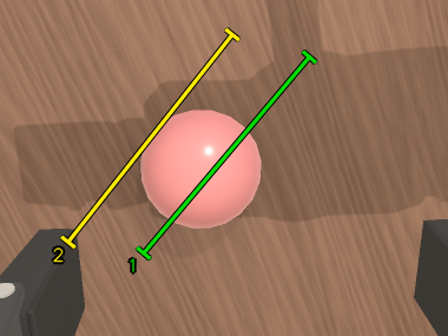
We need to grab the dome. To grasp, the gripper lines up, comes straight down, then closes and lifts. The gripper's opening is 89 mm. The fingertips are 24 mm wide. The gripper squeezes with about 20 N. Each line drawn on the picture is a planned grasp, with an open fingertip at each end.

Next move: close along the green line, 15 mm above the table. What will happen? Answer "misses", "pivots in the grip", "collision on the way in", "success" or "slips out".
slips out
